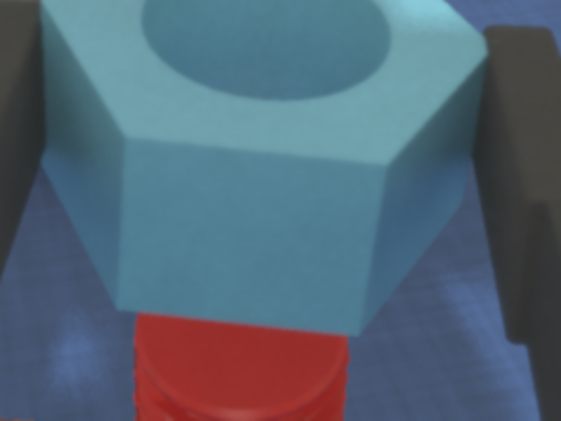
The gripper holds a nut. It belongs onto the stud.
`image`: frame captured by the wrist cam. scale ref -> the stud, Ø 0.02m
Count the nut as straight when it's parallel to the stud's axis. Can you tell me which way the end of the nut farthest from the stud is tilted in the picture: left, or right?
Right
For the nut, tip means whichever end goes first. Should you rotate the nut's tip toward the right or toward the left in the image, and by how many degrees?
Toward the right, 3°
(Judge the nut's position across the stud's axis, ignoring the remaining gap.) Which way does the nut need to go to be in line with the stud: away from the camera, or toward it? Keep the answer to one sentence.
It needs to go toward the camera.
